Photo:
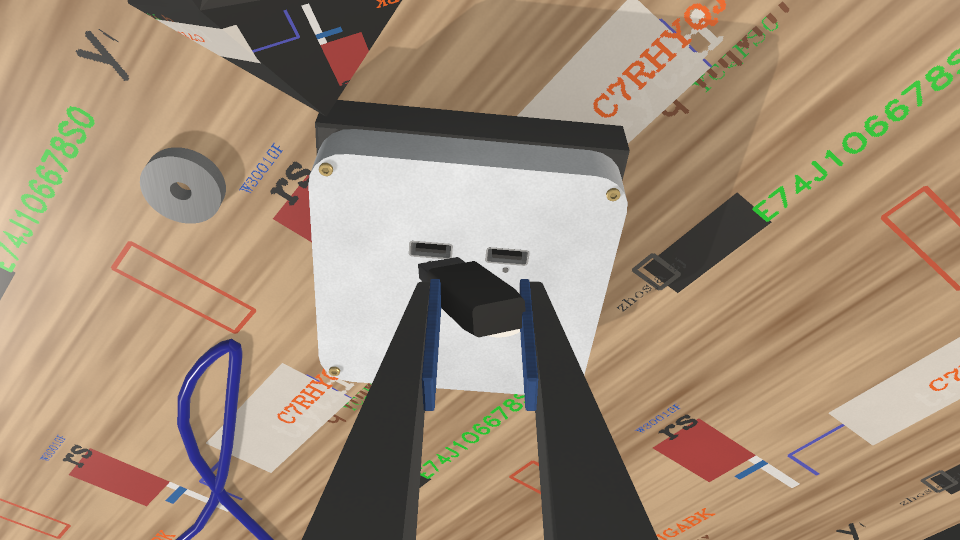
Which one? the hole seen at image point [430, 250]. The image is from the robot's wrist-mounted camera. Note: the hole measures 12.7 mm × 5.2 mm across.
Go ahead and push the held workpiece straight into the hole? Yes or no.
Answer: No. Tilt the held workpiece's tail end 19.7° to the left and 24.9° further from the camera, pivoting on its tip. Roll it 4.9° clockwise, as seen from its tail end. Move the held workpiece 2.9 mm to the left and 13.7 mm further from the camera. Then guide it straight in.
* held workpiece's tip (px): [438, 267]
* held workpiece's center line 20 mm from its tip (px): [463, 288]
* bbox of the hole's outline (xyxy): [410, 241, 451, 258]
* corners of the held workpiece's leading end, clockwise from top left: [417, 263], [458, 256], [459, 271], [418, 278]
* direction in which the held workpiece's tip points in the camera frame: [-0.37, -0.26, 0.89]
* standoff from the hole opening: 25.4 mm
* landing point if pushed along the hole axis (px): [443, 215]
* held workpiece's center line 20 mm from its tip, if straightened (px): [434, 316]
